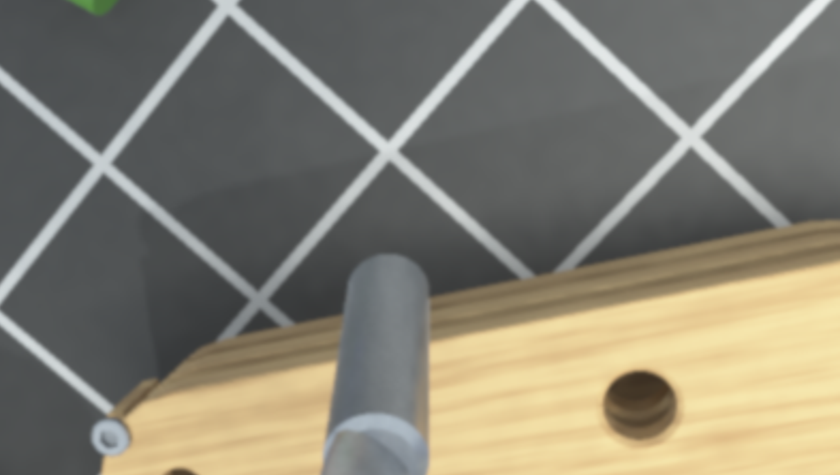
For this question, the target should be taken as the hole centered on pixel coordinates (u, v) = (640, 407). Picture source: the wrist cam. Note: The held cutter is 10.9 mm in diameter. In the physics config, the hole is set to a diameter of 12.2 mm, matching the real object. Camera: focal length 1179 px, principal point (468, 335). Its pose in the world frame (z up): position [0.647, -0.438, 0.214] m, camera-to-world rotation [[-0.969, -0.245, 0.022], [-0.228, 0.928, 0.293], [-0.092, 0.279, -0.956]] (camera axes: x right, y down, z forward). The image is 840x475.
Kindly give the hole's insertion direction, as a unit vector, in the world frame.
[0.00, 0.00, -1.00]
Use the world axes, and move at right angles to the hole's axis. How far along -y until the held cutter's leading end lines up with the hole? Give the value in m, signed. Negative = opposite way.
-0.0171
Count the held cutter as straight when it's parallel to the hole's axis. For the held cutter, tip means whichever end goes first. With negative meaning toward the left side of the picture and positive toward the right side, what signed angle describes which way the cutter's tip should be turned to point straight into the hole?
+8°
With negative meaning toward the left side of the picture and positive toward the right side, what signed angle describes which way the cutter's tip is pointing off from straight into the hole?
-8°
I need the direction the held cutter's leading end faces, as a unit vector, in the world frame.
[0.16, -0.13, -0.98]
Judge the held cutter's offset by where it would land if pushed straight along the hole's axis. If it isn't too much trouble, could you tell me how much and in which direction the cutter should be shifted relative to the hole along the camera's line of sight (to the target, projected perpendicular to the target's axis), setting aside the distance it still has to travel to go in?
21.0 mm away from the camera
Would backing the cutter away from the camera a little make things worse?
No
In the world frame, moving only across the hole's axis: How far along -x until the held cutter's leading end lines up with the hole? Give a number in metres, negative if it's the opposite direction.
0.0411
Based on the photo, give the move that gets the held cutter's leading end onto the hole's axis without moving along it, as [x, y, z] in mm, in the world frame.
[-41.1, 17.1, 0.0]
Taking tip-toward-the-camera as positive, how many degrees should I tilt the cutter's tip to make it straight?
-8 degrees
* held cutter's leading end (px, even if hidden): (388, 288)
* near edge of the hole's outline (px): (646, 372)
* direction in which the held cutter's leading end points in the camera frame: [-0.03, -0.43, 0.90]
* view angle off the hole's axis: 20 degrees
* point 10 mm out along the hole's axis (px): (643, 429)
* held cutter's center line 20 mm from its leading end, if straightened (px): (362, 329)
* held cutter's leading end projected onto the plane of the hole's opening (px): (417, 245)
